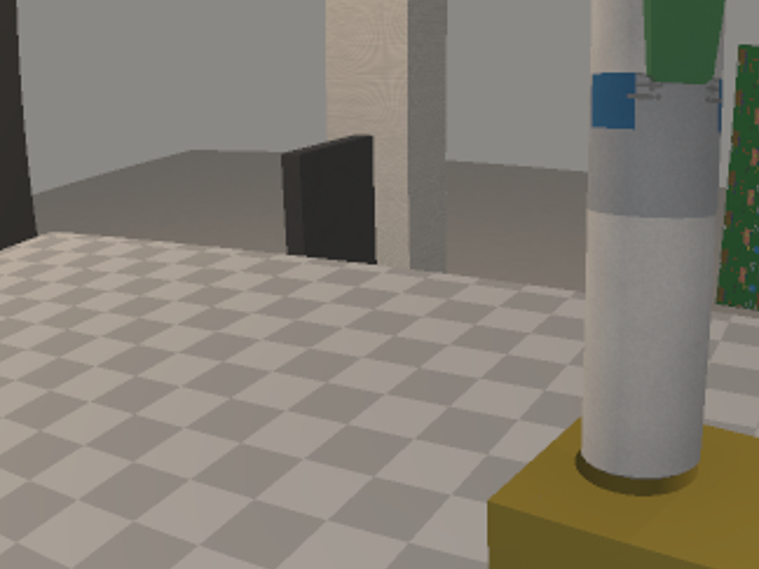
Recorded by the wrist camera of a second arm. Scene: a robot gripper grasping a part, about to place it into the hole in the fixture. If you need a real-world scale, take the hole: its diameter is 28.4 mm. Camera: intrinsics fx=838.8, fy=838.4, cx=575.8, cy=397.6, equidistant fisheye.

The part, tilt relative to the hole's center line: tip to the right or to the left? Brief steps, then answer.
Tip at (640, 456)
50 mm back along its center line: (651, 238)
If it were straight, that would be at (658, 243)
The difference has a component of 7.4 px to the left
At about 4.79 px/mm, that's 7.4 / 4.79 = 1.5 mm
Its top leans asin(1.5 / 50) = 2° that way, so its tip points to the right
So: right

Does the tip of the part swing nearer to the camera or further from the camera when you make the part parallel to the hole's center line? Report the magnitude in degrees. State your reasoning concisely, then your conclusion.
If it were straight, the part would be seen about 61° from end-on
It's seen about 67° from end-on
Its top leans 67 - 61 = 6° further from the camera, so its tip points nearer to the camera
So: further, 6°

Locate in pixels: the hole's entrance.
(636, 463)

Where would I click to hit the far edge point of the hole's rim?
(639, 434)

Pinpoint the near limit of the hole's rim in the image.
(633, 495)

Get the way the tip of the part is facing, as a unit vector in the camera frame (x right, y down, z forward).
[-0.02, 0.94, 0.34]

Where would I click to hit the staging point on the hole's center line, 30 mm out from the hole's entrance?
(646, 341)

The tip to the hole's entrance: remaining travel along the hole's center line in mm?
1.4 mm

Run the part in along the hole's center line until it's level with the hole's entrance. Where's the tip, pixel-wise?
(640, 461)
